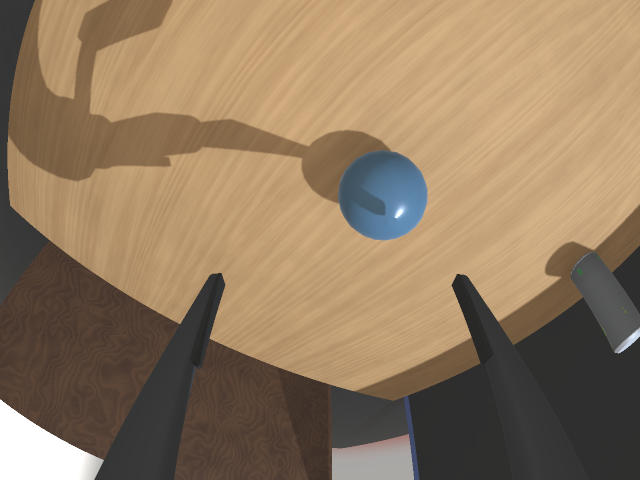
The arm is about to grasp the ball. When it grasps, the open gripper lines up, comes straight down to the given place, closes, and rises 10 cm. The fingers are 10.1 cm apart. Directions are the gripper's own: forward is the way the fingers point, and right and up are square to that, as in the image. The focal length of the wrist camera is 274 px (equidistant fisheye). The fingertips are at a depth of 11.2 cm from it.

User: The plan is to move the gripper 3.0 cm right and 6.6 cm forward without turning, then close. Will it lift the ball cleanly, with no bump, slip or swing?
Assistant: Yes

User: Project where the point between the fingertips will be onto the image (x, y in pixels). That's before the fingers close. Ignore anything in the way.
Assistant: (384, 201)
